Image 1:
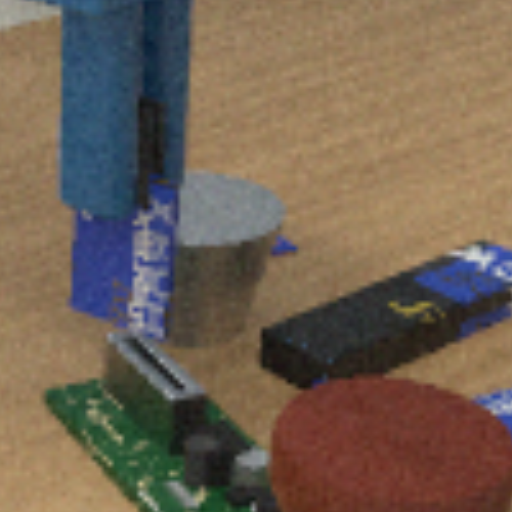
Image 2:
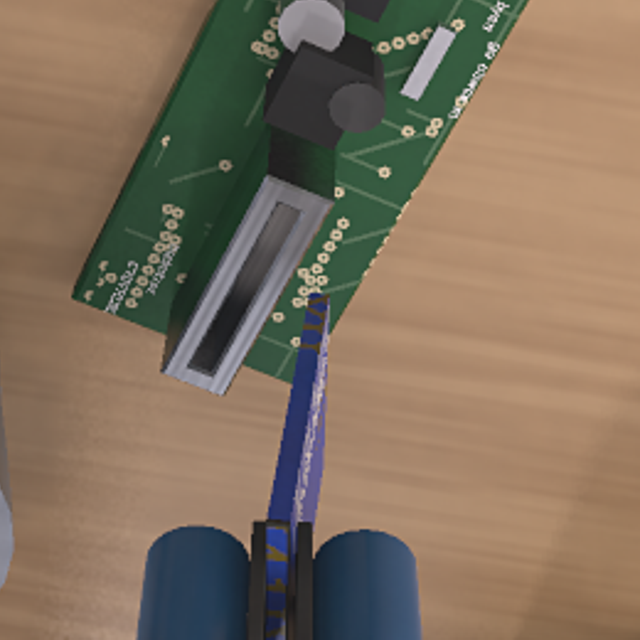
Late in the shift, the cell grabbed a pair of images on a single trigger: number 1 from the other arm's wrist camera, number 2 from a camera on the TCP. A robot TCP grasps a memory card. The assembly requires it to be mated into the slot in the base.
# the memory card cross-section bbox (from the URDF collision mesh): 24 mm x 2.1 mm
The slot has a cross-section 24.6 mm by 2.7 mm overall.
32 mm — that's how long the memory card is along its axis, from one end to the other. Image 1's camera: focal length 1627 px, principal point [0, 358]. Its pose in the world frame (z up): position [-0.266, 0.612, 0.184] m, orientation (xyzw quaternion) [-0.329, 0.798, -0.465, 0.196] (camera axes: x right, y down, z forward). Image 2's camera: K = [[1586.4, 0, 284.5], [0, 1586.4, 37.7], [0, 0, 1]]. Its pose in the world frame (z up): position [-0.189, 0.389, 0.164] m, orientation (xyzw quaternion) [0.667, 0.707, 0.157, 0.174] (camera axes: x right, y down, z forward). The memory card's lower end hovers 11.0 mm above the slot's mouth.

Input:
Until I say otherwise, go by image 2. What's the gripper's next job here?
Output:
Swing the memory card's back end 5 degrees right and 3 degrees toward the camera, pivoting on its leading end. Turn it 24 degrees clockwise, as seen from its back end. Shift the memory card 9 mm left and 3 mm toward the camera. Then push it straight in.

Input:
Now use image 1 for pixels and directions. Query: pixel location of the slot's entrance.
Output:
[155, 361]

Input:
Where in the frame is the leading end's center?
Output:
[118, 323]

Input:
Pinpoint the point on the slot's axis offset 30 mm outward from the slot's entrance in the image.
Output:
[161, 228]

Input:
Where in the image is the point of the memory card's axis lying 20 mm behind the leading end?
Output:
[124, 228]

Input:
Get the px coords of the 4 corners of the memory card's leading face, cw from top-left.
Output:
[69, 308], [76, 305], [169, 339], [162, 342]

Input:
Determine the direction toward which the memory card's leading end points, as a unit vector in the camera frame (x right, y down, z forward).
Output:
[-0.03, 0.92, 0.40]

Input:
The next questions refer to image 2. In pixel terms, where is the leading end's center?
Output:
[317, 381]

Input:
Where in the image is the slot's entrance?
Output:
[244, 292]

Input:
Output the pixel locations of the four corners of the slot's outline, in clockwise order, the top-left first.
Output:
[279, 204], [301, 214], [211, 374], [190, 366]

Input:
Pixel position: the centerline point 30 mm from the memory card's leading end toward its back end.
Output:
[278, 604]

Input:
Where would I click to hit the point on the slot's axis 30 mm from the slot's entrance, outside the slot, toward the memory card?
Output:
[225, 479]

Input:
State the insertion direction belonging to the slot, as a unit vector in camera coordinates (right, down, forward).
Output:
[0.04, -0.45, 0.89]

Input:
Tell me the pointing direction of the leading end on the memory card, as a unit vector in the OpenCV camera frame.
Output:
[0.13, -0.49, 0.86]

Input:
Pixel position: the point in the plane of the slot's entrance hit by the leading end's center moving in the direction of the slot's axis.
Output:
[318, 318]

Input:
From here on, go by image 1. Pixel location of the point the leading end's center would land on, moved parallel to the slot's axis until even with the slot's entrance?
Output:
[116, 371]
